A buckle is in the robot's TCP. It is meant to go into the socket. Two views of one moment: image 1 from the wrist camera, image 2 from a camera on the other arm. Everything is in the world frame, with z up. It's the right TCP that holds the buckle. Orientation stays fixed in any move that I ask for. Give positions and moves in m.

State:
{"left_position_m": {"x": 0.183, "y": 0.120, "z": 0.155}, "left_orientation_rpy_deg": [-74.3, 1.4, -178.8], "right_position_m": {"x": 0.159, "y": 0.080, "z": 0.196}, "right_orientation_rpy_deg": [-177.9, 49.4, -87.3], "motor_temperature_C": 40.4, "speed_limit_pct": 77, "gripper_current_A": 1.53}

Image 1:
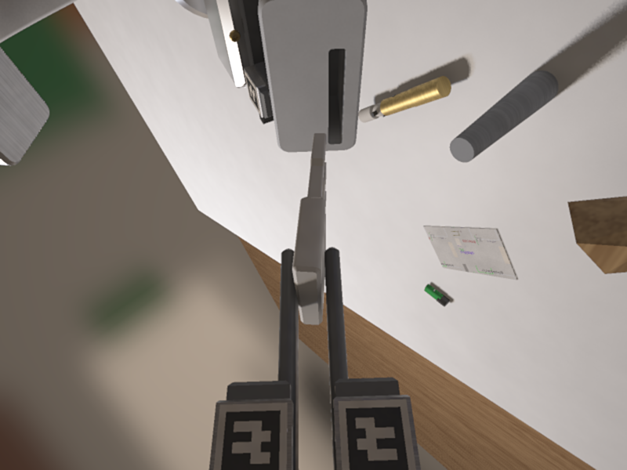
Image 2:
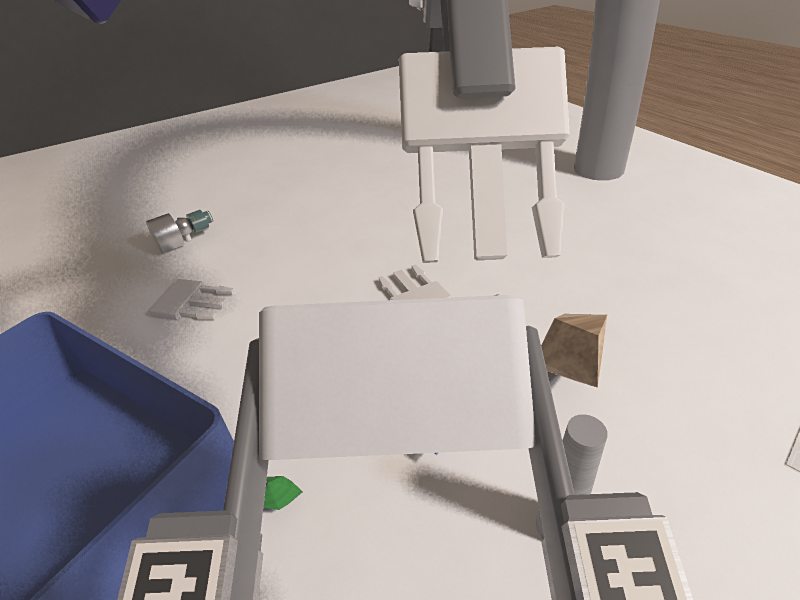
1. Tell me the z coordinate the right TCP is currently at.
0.196
